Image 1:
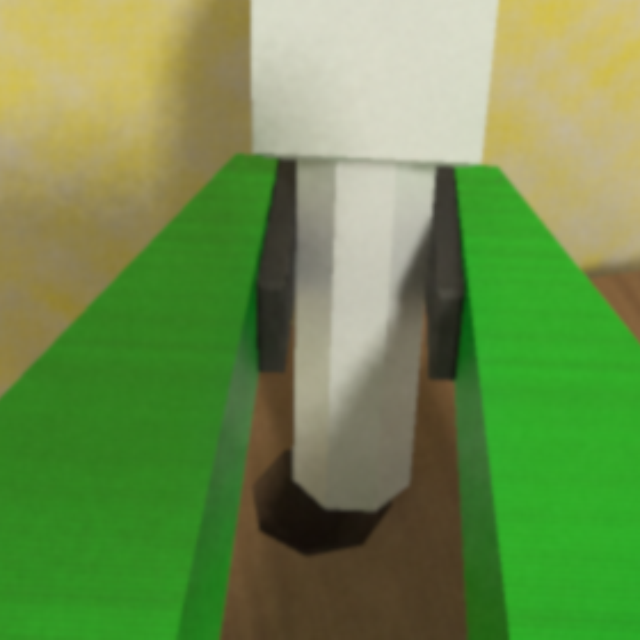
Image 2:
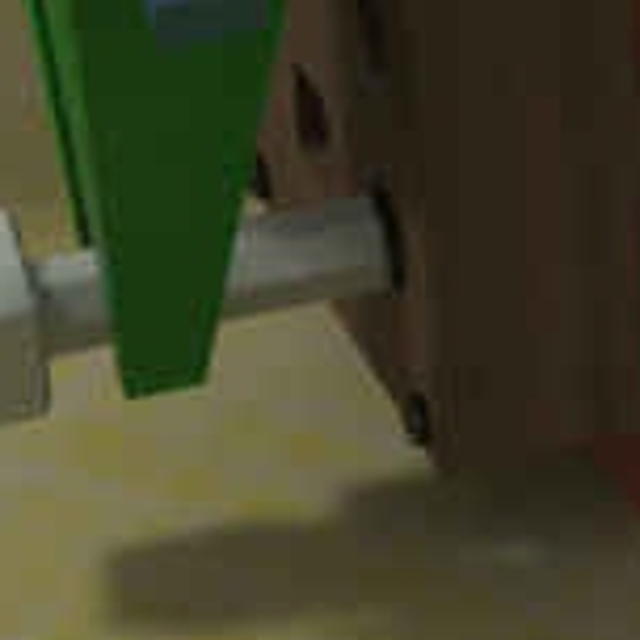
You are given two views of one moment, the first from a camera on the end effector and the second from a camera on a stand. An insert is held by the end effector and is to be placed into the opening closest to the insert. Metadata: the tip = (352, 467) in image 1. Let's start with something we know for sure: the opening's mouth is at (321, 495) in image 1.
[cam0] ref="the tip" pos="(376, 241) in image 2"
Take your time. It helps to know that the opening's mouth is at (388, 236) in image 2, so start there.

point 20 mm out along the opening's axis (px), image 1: (315, 340)
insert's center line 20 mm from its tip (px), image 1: (359, 312)
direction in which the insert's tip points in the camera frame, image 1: [-0.04, 0.88, 0.47]
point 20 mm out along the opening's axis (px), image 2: (224, 273)
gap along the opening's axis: 0.4 mm
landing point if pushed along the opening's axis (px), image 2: (380, 240)
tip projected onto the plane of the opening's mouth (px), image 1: (352, 470)
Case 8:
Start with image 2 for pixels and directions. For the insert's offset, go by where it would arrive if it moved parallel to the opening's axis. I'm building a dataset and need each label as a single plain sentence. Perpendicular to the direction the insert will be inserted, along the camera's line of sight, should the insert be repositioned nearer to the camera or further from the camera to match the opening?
It should be repositioned nearer to the camera.
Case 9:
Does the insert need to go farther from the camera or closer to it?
Closer to the camera, by 4.3 mm.
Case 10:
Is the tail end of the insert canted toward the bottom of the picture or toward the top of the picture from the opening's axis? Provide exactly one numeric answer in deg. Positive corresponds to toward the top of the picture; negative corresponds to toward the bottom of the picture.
1
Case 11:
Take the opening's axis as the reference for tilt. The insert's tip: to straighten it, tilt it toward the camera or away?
Away, by 2°.
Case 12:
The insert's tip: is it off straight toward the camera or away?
Toward, by 2°.
